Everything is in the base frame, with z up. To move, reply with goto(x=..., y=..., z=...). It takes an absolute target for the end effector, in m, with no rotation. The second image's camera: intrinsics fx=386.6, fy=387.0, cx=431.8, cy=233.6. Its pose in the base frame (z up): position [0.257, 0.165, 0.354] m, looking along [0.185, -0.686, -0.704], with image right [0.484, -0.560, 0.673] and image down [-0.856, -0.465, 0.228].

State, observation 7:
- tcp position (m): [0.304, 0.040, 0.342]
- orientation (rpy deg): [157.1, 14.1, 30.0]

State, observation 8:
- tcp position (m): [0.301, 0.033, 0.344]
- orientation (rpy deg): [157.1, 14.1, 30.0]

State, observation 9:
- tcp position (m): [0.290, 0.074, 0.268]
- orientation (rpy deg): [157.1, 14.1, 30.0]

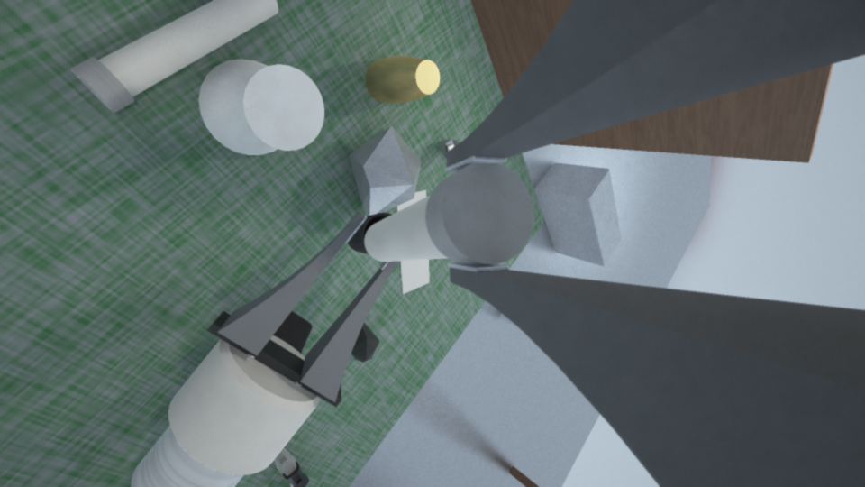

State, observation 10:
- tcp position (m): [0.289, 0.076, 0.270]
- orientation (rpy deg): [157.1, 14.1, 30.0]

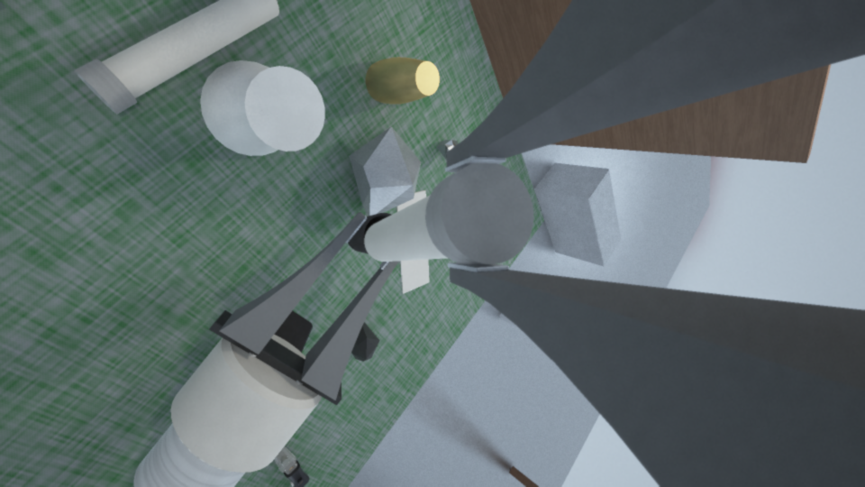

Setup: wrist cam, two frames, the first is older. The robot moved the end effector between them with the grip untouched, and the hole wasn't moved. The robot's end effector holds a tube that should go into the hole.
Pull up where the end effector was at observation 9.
[0.290, 0.074, 0.268]
